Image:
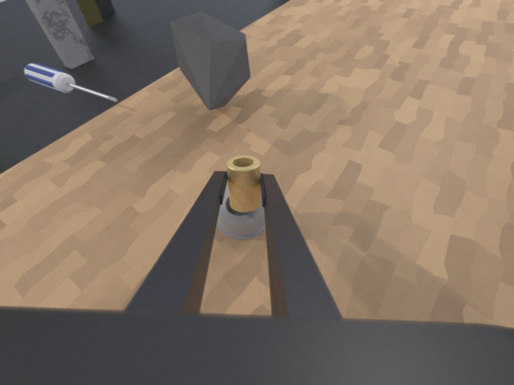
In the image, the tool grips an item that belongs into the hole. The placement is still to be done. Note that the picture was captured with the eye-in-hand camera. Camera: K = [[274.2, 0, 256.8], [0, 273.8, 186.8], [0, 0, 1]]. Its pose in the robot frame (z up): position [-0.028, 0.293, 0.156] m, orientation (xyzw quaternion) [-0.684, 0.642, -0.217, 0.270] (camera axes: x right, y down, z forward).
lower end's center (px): (245, 203)
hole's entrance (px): (240, 203)
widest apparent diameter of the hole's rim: 31 px
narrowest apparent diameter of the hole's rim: 24 px
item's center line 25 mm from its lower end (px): (243, 167)
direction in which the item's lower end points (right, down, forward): [0.02, 0.85, 0.52]
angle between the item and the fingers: 82°
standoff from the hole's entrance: 4 mm
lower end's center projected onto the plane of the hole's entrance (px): (245, 206)

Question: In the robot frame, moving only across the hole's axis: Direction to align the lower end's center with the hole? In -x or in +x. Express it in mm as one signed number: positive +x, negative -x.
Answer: 3

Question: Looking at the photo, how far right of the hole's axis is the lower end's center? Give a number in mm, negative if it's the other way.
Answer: 3

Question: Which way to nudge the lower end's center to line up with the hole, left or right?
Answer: left

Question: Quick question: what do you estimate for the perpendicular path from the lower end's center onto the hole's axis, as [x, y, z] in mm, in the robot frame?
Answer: [2.9, 3.6, 0.0]

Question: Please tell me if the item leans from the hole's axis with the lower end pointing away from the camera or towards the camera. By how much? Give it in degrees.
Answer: towards, 17°

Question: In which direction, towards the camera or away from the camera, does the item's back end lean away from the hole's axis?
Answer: away

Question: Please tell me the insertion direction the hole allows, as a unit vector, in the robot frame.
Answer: [0.00, 0.00, -1.00]

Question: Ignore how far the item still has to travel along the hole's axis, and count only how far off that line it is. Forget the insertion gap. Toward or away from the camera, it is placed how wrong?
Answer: Too much toward the camera

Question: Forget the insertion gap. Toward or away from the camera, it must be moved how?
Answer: Away from the camera

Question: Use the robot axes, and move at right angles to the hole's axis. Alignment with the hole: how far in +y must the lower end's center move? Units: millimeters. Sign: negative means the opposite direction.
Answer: 4

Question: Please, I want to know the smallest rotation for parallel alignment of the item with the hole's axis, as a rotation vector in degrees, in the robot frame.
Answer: [0, -18, 0]
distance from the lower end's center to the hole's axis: 5 mm
